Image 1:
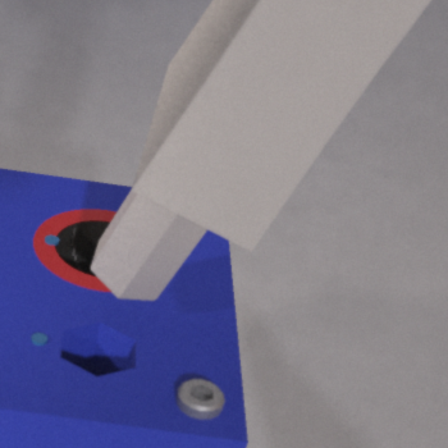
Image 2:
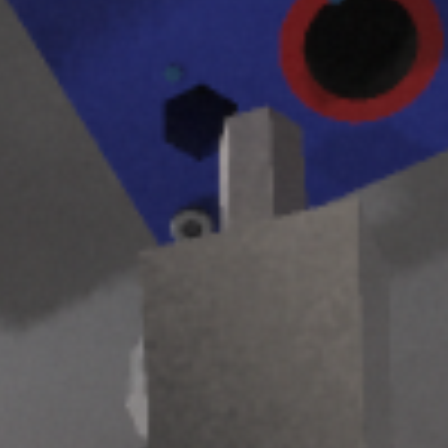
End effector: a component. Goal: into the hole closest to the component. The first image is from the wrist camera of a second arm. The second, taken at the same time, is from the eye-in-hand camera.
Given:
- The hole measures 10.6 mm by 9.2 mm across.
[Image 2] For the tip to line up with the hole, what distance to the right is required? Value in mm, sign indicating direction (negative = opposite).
-7.3

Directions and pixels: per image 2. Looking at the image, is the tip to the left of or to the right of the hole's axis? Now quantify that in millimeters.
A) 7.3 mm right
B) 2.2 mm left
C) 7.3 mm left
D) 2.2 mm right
A

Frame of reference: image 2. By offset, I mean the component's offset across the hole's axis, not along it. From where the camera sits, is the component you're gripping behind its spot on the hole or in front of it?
In front

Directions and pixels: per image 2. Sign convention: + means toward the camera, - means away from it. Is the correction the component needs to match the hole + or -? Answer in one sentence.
The correction is -.

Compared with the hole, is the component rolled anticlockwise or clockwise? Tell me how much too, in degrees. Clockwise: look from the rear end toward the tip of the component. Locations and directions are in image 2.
7 degrees clockwise

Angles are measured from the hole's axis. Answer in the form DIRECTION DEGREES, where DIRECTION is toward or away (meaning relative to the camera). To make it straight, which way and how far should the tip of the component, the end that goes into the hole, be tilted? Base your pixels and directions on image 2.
away 19

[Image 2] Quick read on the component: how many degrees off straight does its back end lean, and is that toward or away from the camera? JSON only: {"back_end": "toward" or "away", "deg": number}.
{"back_end": "away", "deg": 19}
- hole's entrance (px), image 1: x=98, y=348
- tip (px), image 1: x=125, y=272
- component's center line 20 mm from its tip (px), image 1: x=205, y=154
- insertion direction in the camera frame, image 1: [-0.11, 0.74, 0.67]
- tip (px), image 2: x=260, y=135
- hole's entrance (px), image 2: x=200, y=122
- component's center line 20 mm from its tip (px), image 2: x=265, y=262
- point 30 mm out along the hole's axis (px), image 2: x=198, y=241
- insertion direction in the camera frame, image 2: [-0.01, -0.57, 0.82]
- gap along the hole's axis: 6.8 mm
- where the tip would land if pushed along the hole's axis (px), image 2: x=258, y=112
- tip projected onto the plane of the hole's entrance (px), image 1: x=116, y=315
